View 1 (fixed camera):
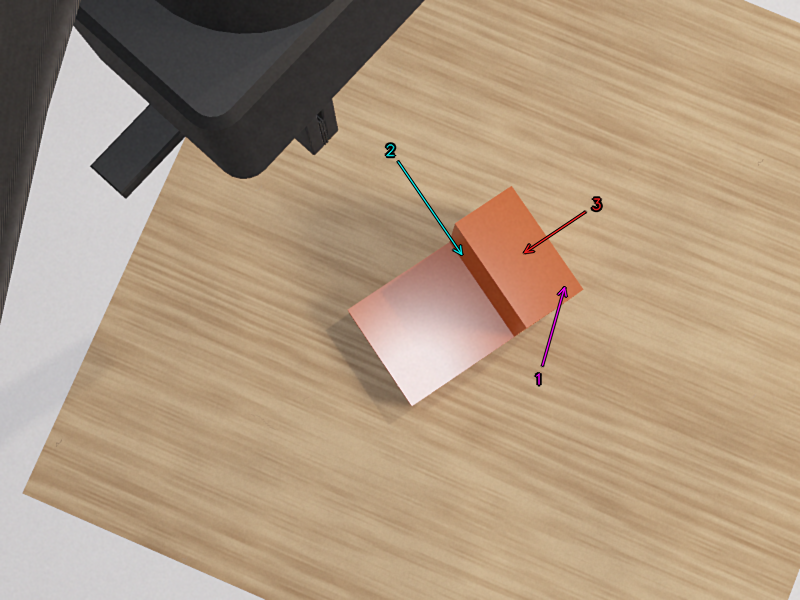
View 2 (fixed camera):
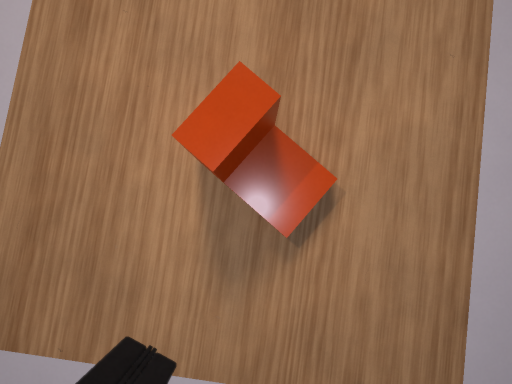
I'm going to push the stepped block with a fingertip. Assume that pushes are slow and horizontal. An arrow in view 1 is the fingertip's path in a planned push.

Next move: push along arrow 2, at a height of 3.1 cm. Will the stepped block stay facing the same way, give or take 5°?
Yes
